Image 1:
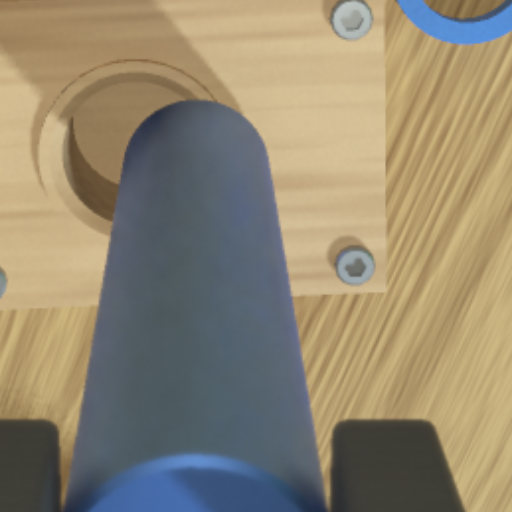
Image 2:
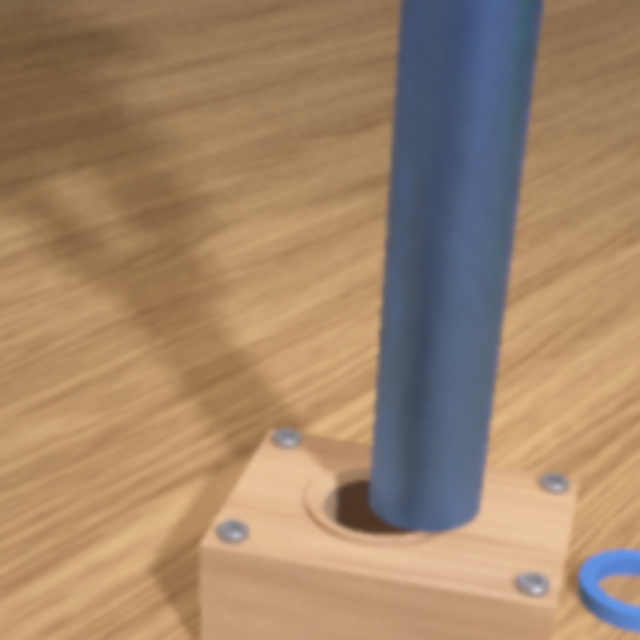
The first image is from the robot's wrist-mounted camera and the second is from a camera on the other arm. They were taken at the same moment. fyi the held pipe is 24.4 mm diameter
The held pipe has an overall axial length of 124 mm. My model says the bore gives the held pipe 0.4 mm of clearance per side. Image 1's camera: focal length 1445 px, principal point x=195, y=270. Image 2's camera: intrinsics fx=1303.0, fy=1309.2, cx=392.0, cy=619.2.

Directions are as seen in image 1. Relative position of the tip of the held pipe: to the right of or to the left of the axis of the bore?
Right
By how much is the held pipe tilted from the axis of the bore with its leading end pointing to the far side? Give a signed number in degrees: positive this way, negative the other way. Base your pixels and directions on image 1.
-1
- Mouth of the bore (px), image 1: x=136, y=158
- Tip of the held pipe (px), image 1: x=196, y=171
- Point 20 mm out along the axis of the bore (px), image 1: x=131, y=191
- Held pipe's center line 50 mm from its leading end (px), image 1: x=196, y=278
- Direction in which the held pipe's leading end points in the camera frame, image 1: [0.00, -0.35, 0.94]
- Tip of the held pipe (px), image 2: x=424, y=501
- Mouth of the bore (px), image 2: x=380, y=500
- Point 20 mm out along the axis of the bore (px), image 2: x=387, y=418
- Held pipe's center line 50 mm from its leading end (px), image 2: x=445, y=279
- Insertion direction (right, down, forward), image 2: [-0.07, 0.81, 0.59]
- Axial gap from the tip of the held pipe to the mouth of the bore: 3 mm
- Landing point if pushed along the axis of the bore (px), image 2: x=423, y=512
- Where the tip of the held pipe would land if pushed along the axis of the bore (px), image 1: x=196, y=166
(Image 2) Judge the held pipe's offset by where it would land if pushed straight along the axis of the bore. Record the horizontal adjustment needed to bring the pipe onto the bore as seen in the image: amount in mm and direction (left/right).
10 mm left
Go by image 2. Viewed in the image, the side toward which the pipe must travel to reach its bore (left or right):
Left
